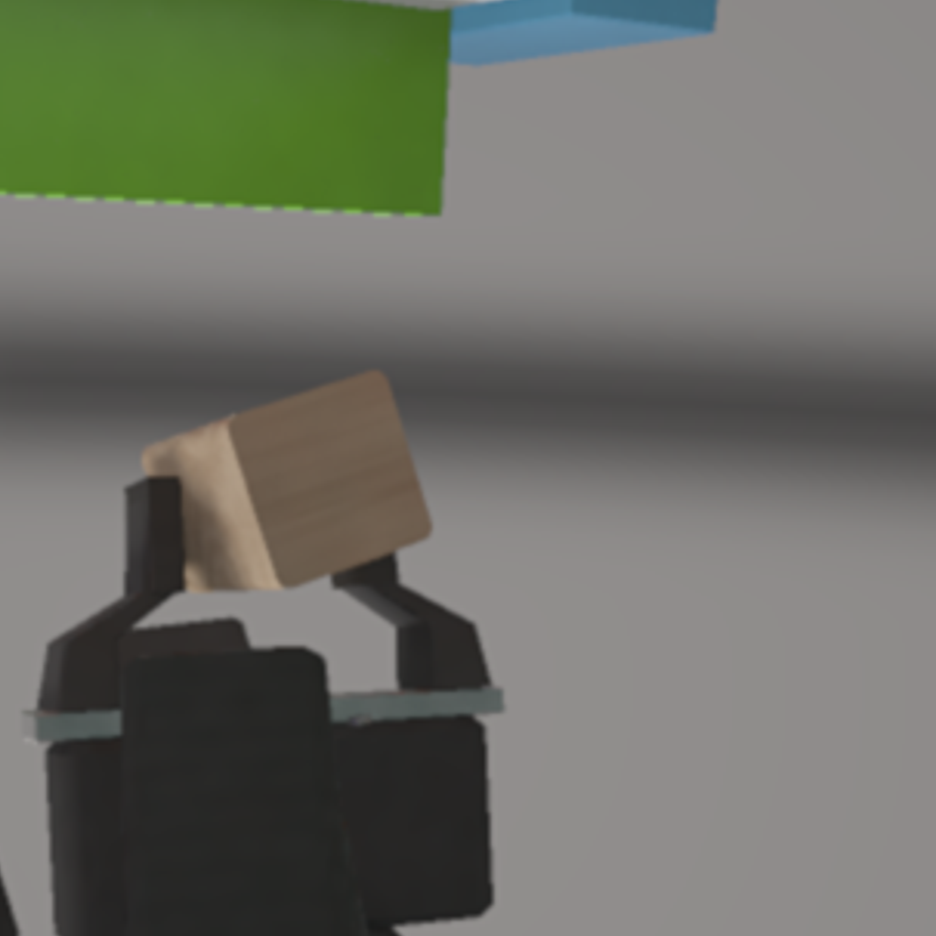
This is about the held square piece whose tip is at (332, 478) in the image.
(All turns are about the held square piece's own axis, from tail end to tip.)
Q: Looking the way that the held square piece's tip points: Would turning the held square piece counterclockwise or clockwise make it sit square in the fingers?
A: counterclockwise
